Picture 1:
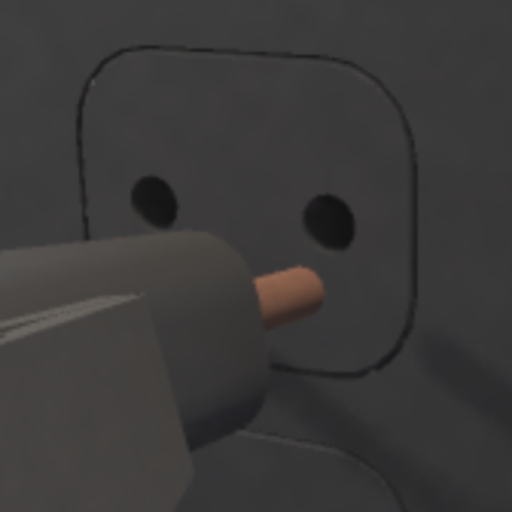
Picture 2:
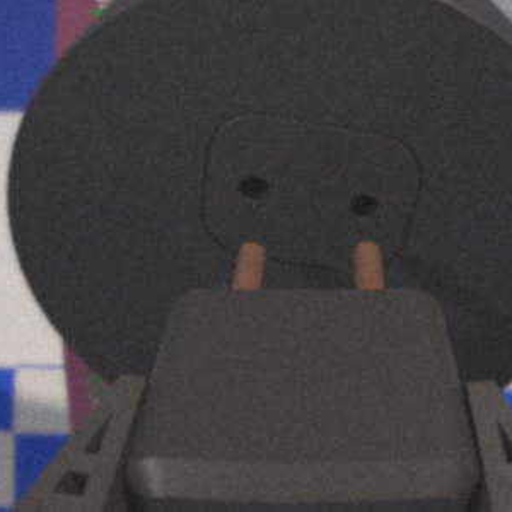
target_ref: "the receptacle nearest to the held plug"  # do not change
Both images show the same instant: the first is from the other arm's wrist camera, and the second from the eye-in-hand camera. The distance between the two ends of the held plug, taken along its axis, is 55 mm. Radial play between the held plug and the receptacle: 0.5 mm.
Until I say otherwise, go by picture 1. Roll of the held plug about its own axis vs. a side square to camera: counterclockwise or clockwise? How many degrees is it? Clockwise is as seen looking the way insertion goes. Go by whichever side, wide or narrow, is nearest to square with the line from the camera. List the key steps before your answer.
Across its tip, its midline runs from [210, 275] to [218, 321]
Square to the camera, that would run from [207, 276] to [221, 321]
So it's rolled about 9° clockwise
Answer: Clockwise, 9 degrees

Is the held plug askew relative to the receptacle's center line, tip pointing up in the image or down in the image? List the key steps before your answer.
Tip at [214, 298]
10 mm back along its center line: [147, 318]
If it were straight, that would be at [147, 328]
The difference has a component of 10.2 px up in the image
At about 12.07 px/mm, that's 10.2 / 12.07 = 0.8 mm
Its back end leans asin(0.8 / 10) = 5° that way, so its tip points down in the image
Answer: Down

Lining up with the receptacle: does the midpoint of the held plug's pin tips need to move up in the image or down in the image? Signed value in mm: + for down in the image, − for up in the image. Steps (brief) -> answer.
Tip at [214, 298], receptacle at [238, 213]
Gap along the axis ≈ 6.4 mm
Pushed straight in, it lands at [252, 281]
Its miss has a component of 68.1 px down in the image
Scale that way ≈ 10.91 px/mm
Offset = 68.1 / 10.91 = 6.2 mm
Answer: -6.2

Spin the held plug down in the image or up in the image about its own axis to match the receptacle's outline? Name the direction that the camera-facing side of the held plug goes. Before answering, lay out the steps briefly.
Across its tip, its midline runs from [210, 275] to [218, 321]
Matched to the receptacle, that would run from [214, 275] to [214, 321]
So it's rolled about 11° up in the image
Answer: Down

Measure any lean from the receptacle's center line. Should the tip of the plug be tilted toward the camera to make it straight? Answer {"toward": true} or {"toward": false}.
{"toward": true}

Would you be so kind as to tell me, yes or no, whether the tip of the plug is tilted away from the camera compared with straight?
Yes
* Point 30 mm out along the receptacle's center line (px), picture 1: [19, 294]
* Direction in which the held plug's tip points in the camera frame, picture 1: [0.46, -0.23, 0.86]
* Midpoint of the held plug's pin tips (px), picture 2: [309, 251]
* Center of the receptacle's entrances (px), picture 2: [309, 199]
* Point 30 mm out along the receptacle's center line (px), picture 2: [302, 319]
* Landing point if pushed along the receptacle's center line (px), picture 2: [310, 229]

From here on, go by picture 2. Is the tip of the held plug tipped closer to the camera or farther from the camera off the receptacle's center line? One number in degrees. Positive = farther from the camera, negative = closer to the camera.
5

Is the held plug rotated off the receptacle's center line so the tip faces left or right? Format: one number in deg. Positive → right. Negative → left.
0
